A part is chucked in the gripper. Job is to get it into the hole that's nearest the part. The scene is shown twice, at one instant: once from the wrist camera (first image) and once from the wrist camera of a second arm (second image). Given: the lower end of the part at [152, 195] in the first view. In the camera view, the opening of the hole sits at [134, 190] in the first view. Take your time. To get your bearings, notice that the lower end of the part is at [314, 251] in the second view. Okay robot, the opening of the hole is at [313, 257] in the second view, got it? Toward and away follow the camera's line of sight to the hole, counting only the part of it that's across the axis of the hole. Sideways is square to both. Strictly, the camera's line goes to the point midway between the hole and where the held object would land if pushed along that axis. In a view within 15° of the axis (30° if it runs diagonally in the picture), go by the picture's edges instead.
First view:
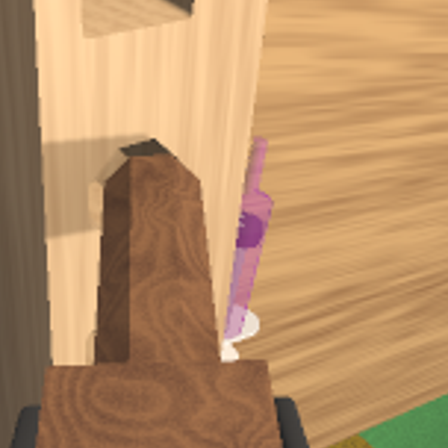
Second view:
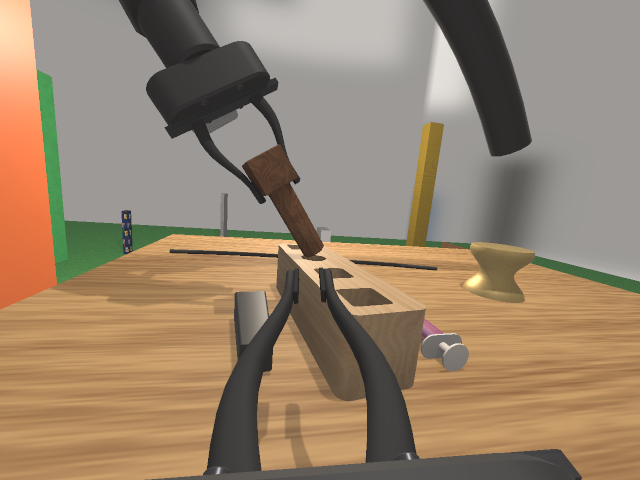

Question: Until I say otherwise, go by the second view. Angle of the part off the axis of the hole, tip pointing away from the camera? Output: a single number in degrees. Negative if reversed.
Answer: 12
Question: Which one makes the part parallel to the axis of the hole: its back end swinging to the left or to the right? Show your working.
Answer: Tip at [314, 251]
50 mm back along its center line: [290, 208]
If it were straight, that would be at [318, 202]
The difference has a component of 27.1 px to the left
At about 1.03 px/mm, that's 27.1 / 1.03 = 26.3 mm
Its back end leans asin(26.3 / 50) = 32° that way, so its tip points to the right
So: Right
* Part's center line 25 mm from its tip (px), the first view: [154, 259]
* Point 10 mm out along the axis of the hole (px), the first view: [158, 210]
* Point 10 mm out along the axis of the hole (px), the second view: [314, 248]
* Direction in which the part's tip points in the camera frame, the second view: [0.45, 0.83, 0.34]
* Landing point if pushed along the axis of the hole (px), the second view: [313, 257]
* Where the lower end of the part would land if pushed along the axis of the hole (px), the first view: [137, 182]
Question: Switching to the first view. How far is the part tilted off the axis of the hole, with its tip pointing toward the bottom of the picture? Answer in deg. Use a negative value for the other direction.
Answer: -24
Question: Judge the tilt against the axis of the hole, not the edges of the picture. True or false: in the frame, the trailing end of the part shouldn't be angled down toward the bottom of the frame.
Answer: True
